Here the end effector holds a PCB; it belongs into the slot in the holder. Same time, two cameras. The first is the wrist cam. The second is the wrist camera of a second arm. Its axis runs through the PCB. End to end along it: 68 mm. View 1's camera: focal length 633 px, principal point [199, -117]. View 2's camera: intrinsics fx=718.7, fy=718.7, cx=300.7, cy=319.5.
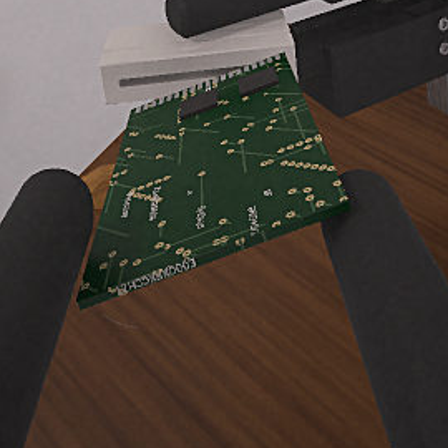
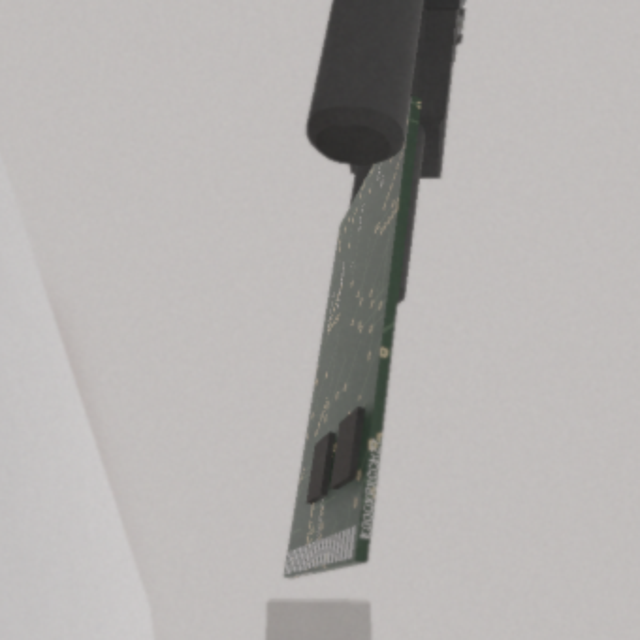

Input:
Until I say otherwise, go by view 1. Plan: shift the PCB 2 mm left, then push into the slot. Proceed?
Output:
No. Swing the PCB's back end 8.6° farther from the camera, pivoting on its tip. Twist it 14.4° clockwise, as seen from its back end. Then make that move, and slide it straight in.
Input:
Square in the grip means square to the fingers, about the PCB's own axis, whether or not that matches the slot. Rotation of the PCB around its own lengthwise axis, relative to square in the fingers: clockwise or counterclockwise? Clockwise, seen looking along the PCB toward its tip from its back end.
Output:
Counterclockwise
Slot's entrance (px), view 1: [198, 74]
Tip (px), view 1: [208, 83]
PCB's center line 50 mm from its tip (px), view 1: [211, 188]
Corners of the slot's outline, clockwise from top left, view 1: [118, 79], [278, 61], [279, 69], [119, 87]
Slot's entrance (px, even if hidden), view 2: [318, 610]
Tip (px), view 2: [317, 571]
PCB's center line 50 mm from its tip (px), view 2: [362, 258]
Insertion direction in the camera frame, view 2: [-0.01, 0.91, -0.42]
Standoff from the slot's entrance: 5 mm
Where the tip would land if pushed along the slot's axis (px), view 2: [317, 609]
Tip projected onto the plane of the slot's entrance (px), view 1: [208, 73]
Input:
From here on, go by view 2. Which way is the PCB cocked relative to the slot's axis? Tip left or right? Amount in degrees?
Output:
Left, 8.7°
